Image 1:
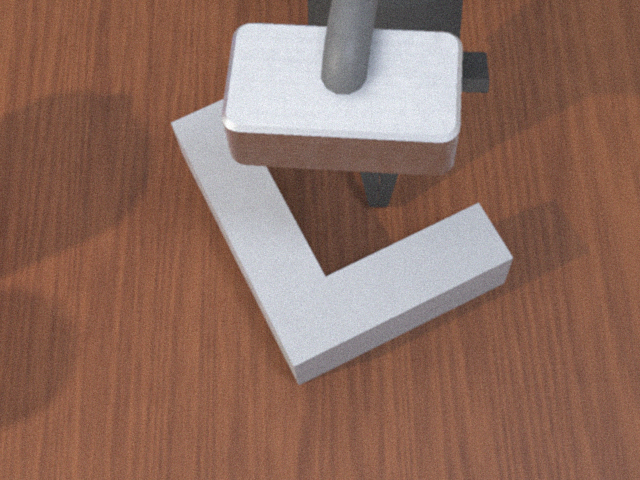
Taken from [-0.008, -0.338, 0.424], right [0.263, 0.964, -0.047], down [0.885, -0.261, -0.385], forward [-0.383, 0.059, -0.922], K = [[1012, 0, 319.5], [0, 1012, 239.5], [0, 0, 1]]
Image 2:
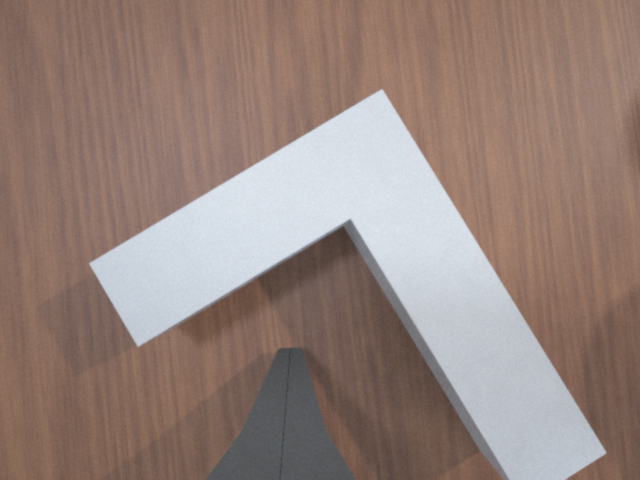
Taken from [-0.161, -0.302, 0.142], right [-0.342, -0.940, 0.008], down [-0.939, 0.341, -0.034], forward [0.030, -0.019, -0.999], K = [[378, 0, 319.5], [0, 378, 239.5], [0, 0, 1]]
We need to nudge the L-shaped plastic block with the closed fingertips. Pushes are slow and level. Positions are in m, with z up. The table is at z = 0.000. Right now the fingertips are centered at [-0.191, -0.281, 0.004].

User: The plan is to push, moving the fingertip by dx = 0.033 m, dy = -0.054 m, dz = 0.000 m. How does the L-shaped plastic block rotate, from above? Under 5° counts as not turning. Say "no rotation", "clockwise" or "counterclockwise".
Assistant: no rotation
